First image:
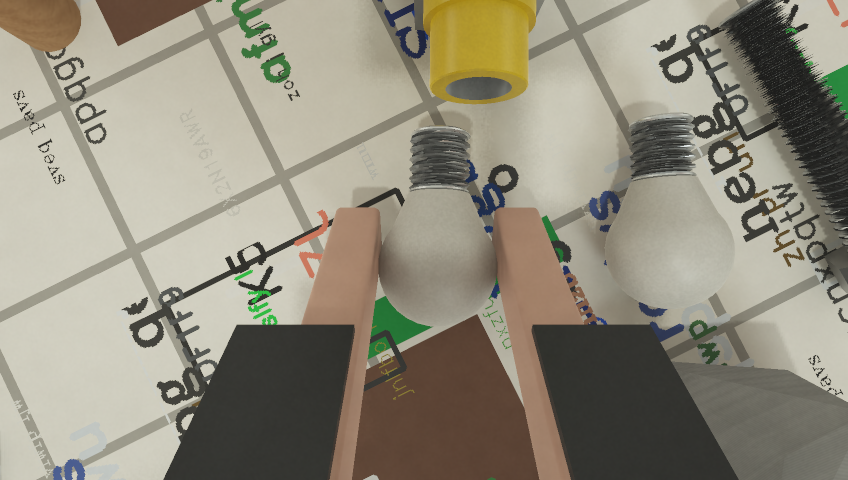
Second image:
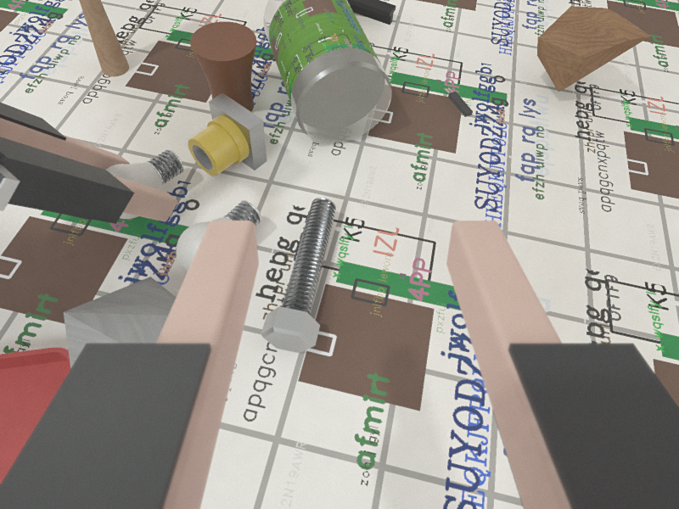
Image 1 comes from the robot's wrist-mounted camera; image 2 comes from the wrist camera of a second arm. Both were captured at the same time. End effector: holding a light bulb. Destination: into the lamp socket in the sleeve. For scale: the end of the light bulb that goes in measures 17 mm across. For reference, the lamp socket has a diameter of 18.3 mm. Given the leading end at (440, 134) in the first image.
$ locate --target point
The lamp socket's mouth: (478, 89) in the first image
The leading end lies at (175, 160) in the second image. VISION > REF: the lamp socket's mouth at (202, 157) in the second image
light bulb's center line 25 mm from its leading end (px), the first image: (438, 223)
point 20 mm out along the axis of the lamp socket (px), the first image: (477, 160)
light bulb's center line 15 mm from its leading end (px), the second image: (155, 172)
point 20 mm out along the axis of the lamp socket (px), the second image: (177, 175)
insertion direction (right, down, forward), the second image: [0.64, -0.62, 0.45]
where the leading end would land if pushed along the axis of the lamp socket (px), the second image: (191, 150)
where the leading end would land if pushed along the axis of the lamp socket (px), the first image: (440, 89)

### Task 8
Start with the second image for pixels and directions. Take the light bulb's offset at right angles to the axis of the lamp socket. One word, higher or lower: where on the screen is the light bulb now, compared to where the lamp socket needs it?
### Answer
higher
